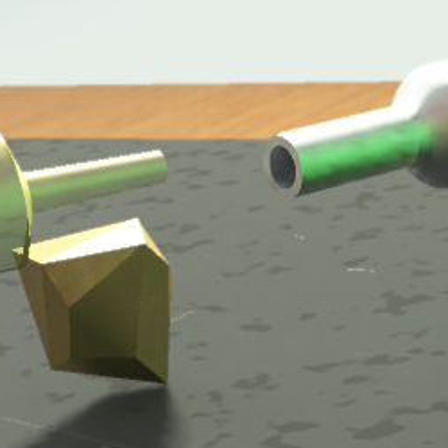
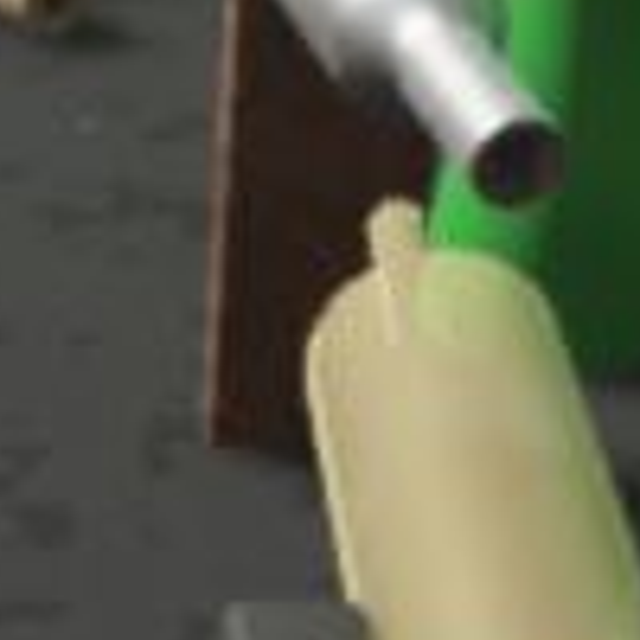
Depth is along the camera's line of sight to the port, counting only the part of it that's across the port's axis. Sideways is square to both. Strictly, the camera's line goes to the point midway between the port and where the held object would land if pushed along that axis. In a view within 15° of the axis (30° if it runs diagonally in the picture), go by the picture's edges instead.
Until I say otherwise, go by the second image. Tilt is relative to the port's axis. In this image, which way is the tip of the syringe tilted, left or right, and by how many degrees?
Right, 8 degrees
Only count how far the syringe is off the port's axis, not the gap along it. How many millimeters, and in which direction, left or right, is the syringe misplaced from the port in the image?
11.9 mm, left
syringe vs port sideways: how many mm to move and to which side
11.9 mm, right
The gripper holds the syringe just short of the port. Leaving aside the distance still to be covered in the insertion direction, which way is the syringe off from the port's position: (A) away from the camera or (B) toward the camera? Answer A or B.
B
